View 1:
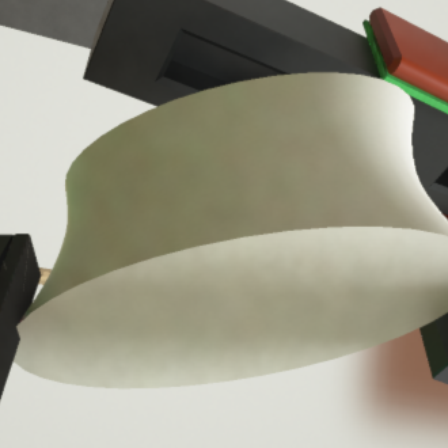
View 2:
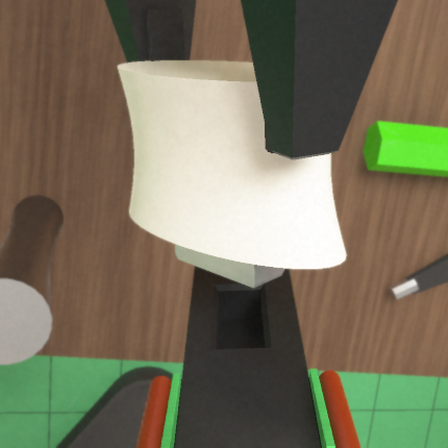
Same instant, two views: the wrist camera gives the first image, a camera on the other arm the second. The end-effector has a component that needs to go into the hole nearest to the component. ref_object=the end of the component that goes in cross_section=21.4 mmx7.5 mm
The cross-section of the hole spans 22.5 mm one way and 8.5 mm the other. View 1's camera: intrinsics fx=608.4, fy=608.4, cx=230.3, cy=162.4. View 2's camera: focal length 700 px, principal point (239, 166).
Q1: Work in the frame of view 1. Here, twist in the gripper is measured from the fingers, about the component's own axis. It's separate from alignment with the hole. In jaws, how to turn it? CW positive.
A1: +17.7°
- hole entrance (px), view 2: (239, 313)
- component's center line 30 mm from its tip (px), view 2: (220, 107)
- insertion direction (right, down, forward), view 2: [0.03, 0.95, 0.30]
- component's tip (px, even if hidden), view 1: (231, 124)
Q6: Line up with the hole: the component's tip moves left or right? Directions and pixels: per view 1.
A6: right
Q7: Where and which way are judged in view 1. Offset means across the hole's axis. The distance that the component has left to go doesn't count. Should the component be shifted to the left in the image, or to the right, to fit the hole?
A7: It should be shifted to the right.
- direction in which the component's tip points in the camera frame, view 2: [0.04, 0.97, 0.25]
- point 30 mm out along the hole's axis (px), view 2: (234, 161)
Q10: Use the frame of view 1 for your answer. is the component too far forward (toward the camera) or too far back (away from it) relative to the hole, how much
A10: too far back, 1.4 mm
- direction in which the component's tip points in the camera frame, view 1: [0.00, -0.61, 0.79]
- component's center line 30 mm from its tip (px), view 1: (232, 271)
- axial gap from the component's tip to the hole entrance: 9.4 mm
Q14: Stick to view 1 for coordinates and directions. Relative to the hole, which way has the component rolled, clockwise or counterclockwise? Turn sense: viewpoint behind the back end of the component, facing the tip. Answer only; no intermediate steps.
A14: counterclockwise
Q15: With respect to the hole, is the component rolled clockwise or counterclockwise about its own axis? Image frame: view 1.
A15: counterclockwise
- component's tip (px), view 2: (227, 267)
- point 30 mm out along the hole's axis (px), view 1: (249, 208)
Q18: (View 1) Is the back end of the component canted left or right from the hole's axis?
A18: left
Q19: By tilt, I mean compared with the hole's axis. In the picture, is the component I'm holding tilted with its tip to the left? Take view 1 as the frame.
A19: No
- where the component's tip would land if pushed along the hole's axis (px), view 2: (229, 312)
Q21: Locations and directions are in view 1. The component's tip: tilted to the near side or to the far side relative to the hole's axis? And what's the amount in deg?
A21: far side, 1.2°
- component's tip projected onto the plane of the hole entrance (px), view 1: (228, 91)
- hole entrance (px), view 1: (236, 83)
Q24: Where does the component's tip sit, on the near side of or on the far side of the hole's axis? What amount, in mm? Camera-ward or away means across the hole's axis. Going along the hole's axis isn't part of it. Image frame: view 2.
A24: far side, 0.5 mm
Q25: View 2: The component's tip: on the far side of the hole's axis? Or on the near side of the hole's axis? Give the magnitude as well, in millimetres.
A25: far side, 0.5 mm
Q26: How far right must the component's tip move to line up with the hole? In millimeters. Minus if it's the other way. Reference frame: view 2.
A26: 1.9
